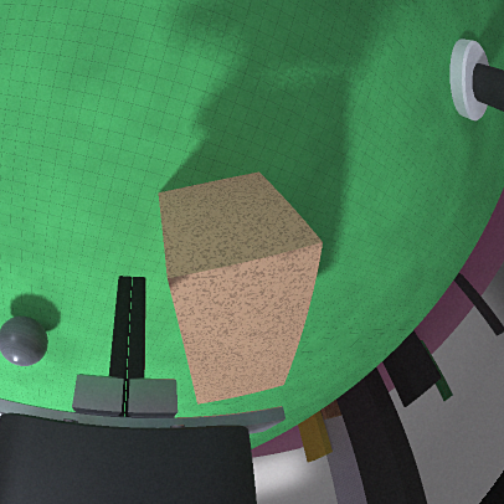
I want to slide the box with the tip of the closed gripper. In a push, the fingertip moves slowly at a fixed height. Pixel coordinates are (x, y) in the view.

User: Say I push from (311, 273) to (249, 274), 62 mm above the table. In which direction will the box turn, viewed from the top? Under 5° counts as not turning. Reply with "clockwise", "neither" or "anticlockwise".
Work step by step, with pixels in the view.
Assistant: In the view, it goes mostly left.
The center of mass is at (232, 301). Projected to the push's height, it's at (236, 317).
The push's line passes above the center of mass.
Pushing left, above the center of mass, turns it counterclockwise.
Answer: anticlockwise
